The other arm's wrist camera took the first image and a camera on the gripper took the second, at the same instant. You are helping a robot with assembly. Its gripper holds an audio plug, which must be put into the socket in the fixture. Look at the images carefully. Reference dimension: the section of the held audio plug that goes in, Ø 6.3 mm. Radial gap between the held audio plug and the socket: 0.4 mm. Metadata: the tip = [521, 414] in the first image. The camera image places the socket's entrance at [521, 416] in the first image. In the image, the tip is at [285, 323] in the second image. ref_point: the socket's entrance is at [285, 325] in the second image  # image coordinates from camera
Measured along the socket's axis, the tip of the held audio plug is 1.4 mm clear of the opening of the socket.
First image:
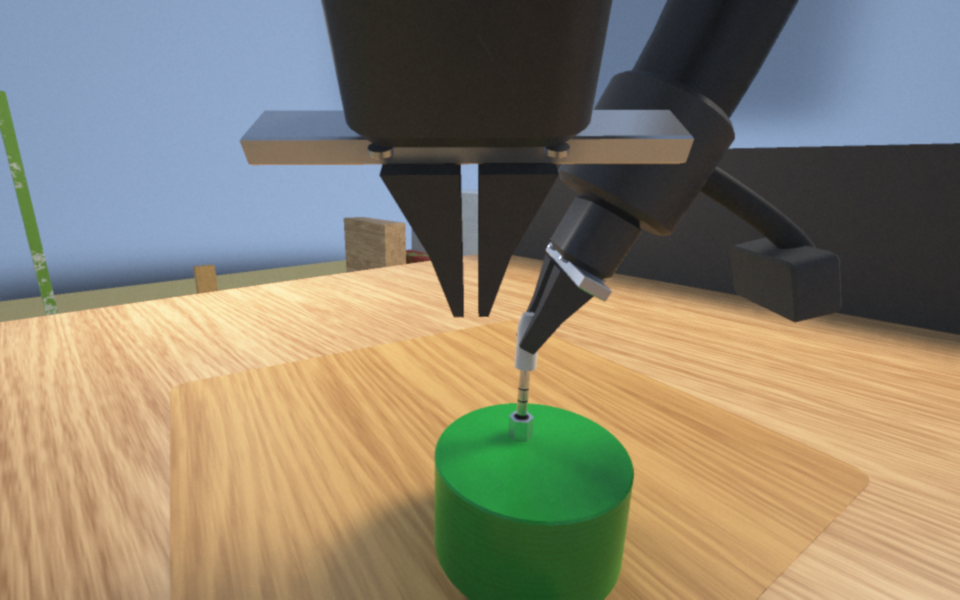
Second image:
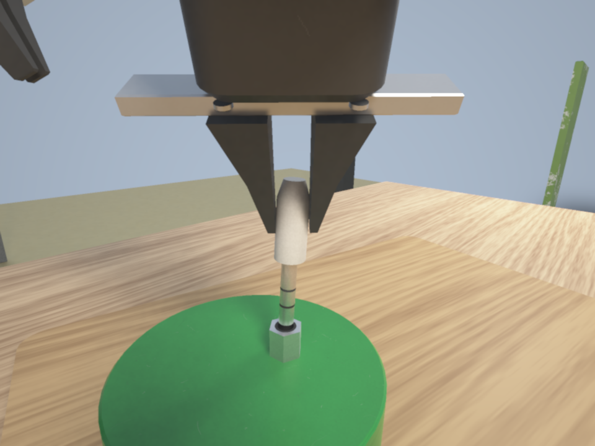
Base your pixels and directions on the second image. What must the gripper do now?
Tilt the audio plug's upper end 3 degrees left, pivoting on its tip. Then push it straight in.
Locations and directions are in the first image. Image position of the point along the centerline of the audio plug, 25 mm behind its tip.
[524, 374]
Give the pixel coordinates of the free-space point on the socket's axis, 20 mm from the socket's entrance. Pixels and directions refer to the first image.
[523, 385]
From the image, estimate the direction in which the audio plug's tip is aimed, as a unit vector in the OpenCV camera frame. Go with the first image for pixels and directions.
[-0.05, 0.97, 0.22]
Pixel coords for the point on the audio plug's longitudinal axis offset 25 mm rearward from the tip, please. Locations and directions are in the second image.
[289, 269]
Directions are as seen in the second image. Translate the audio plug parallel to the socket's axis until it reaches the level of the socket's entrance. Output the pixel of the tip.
[285, 325]
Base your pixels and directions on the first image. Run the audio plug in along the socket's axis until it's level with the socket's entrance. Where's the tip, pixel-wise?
[521, 416]
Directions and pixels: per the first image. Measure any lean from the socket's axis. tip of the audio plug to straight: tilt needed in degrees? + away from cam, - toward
+3°
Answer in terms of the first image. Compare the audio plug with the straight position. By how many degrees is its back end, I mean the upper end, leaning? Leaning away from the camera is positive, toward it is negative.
+3°
